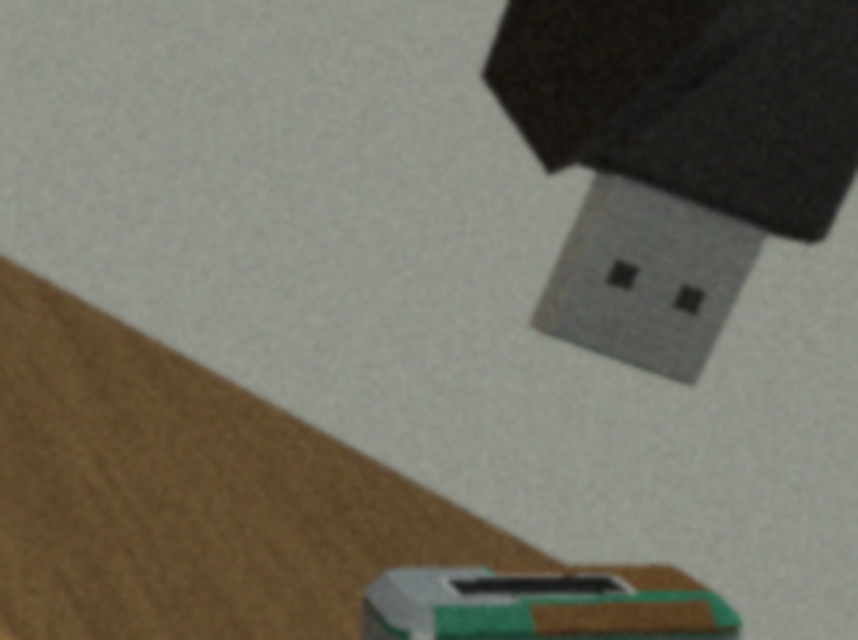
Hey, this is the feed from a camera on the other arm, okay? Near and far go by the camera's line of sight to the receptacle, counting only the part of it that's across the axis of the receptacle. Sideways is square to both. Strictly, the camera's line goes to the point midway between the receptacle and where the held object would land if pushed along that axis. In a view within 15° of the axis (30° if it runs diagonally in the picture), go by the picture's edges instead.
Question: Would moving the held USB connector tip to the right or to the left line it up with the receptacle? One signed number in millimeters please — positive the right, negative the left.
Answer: -4
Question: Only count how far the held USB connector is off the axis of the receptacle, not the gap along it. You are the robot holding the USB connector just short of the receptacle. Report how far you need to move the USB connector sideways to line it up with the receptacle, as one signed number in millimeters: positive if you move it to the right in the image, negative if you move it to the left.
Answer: -4 mm
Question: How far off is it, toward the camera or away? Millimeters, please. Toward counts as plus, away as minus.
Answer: -3 mm
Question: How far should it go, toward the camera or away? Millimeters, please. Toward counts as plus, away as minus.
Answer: +3 mm
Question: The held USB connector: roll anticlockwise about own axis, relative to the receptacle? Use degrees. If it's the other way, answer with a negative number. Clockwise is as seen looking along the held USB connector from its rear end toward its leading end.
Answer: +0.9
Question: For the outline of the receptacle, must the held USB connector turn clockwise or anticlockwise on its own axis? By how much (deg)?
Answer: clockwise, 0.9°
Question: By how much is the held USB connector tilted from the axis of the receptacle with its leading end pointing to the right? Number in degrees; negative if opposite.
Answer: -19.8
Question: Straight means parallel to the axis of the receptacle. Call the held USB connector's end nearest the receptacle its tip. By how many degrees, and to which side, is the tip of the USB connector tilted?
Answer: 19.8° to the left
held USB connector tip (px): (610, 356)
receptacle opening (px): (536, 586)
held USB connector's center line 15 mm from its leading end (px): (701, 159)
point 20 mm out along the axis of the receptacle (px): (555, 321)
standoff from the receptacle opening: 17 mm
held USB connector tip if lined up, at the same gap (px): (552, 361)
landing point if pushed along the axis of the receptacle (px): (592, 578)
